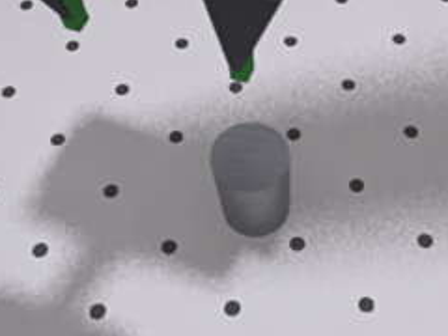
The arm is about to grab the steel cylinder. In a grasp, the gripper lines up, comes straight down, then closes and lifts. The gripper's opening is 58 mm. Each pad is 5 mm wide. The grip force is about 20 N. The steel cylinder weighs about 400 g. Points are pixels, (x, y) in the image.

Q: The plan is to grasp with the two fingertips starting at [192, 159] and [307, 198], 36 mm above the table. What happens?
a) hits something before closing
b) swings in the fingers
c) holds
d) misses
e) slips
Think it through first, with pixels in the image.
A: Way in: clear.
The fingers overlap it by 16 mm from their tips.
Width at the pads: 34 mm
Once gripped, the pads press on it head-on.
Weight: about 400 g
Center of mass: [253, 183], 3 mm horizontally from the middle of where it's gripped
The pads can hold that.
Answer: c
